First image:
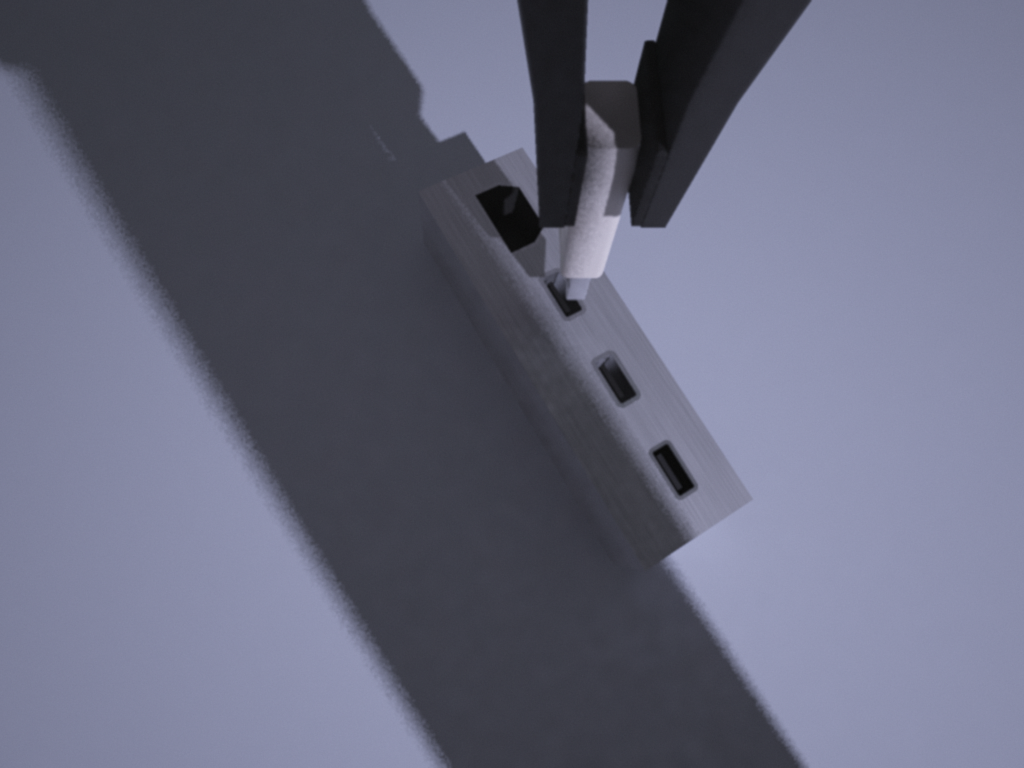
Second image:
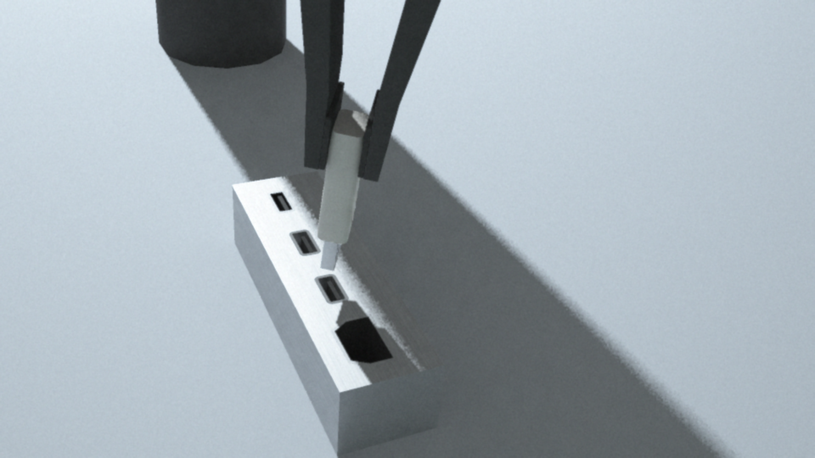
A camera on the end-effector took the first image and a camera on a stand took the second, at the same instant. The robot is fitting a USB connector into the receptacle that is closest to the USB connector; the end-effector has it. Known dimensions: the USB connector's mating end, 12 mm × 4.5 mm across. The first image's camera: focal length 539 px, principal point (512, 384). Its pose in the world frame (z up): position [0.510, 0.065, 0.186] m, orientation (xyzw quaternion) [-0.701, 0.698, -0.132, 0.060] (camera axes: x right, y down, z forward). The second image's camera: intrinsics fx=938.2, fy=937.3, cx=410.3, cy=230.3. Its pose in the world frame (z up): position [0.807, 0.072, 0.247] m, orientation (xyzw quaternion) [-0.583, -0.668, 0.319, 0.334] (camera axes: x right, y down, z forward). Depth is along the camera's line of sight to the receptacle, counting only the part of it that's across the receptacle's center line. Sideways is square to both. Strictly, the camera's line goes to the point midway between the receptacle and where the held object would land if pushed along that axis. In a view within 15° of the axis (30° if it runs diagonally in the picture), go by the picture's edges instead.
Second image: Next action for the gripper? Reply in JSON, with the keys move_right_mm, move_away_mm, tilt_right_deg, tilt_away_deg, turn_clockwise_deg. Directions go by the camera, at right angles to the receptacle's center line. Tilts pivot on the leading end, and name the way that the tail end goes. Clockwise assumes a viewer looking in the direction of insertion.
{"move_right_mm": 0.6, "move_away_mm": -1.1, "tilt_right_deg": -5, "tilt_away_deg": 4, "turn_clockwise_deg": -30}
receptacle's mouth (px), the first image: (562, 294)
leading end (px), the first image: (574, 278)
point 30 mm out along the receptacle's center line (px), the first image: (589, 233)
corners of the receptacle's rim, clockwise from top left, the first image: (541, 278), (558, 270), (583, 309), (566, 318)
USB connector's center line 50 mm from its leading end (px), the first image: (609, 118)
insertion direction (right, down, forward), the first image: [-0.10, 0.27, 0.96]
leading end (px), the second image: (330, 258)
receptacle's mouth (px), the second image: (331, 288)
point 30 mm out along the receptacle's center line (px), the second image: (333, 212)
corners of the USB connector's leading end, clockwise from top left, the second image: (327, 245), (340, 247), (334, 271), (319, 268)
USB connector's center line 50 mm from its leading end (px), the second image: (350, 125)
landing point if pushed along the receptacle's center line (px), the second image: (329, 286)
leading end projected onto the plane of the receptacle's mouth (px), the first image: (565, 297)

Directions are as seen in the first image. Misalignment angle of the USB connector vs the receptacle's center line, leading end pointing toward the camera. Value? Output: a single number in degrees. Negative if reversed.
0
